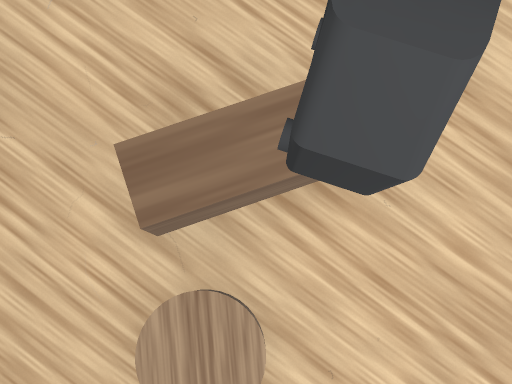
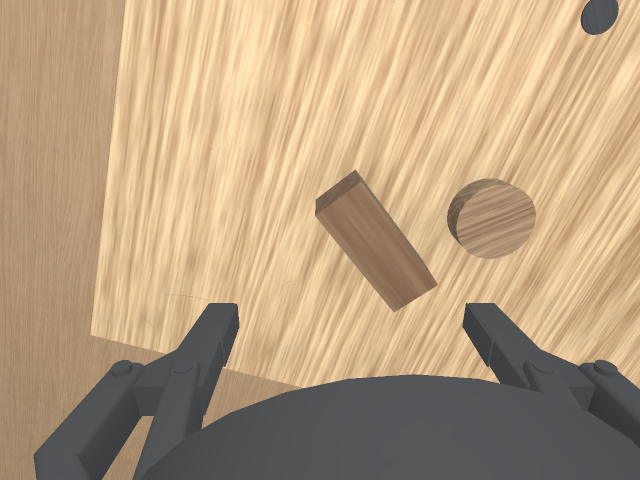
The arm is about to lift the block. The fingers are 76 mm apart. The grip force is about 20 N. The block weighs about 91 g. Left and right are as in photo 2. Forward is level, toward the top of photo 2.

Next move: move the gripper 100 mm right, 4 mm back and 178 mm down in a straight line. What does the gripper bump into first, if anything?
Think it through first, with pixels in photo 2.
Path of the gripper's tip: (351, 314) to (460, 195)
Height above the table: 171 mm to -6 mm
After 148 mm, a finger hits the block at (387, 218).
Answer: The block
